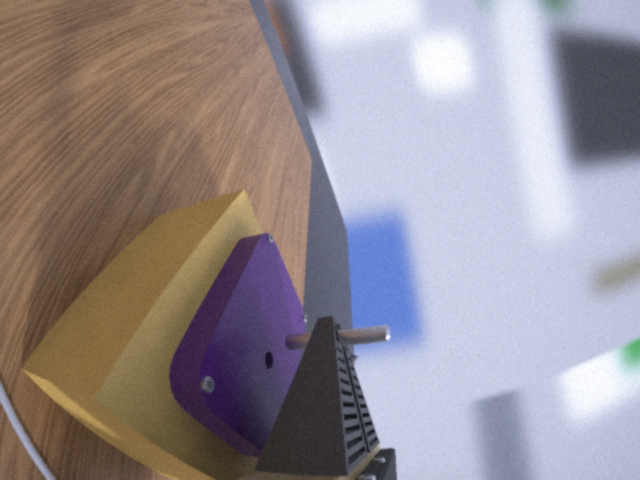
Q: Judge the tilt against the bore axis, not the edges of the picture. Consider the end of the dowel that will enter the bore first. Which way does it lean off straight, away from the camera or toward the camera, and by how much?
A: Away from the camera, 3°
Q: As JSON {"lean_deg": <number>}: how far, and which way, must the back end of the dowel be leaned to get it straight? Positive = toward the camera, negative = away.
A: {"lean_deg": -3}
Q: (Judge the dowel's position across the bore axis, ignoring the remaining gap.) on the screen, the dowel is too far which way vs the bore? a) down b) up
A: b
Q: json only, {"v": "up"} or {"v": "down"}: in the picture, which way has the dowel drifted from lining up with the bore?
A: {"v": "up"}
